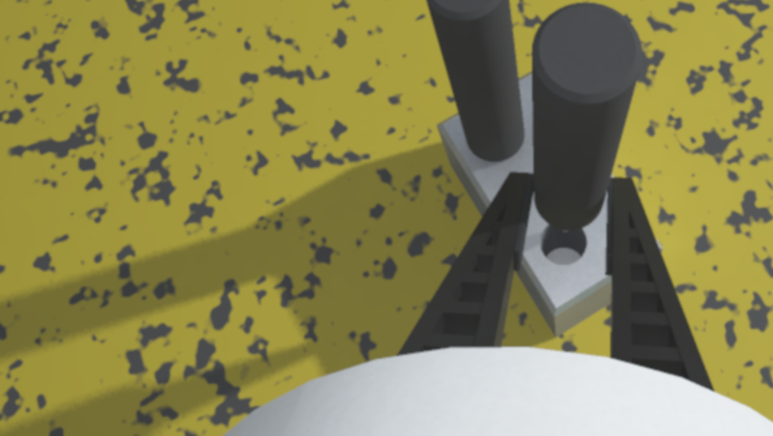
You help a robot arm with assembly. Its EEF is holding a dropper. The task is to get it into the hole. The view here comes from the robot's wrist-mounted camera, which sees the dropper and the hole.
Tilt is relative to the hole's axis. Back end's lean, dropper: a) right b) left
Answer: a
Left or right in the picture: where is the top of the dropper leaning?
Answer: Right
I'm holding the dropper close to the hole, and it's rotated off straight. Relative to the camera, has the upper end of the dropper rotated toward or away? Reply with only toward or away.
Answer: toward
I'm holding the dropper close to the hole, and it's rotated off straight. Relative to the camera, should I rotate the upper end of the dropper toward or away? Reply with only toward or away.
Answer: away
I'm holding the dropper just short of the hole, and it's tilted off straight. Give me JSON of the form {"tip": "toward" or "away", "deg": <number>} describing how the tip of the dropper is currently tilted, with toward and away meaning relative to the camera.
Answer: {"tip": "away", "deg": 2}
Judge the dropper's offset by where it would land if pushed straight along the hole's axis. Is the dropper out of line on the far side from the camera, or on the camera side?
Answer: On the far side from the camera, 3.1 mm.
